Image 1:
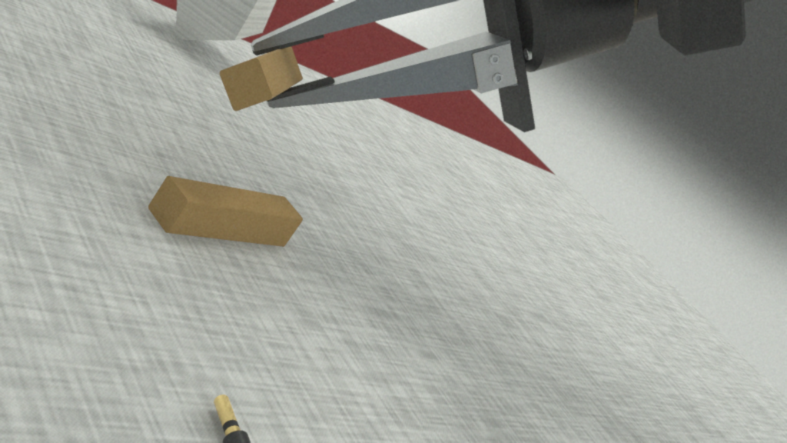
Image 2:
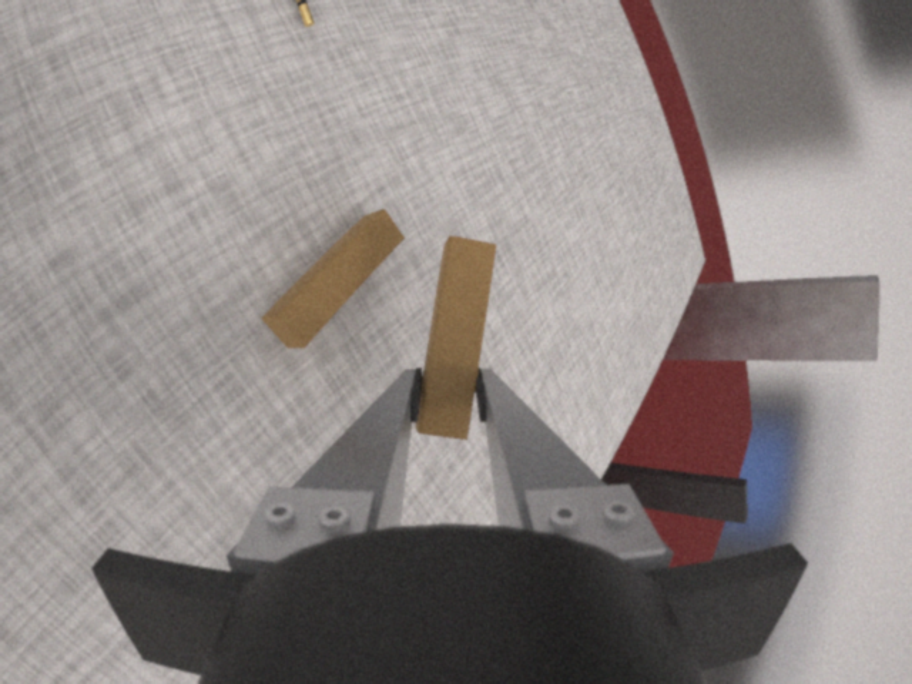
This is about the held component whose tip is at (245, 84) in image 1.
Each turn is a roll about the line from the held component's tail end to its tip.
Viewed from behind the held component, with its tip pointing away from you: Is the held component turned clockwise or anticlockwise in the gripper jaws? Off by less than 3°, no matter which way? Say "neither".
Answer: clockwise

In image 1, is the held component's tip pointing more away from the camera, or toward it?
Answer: toward

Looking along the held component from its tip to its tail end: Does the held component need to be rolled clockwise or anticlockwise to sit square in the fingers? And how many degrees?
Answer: clockwise, 8°
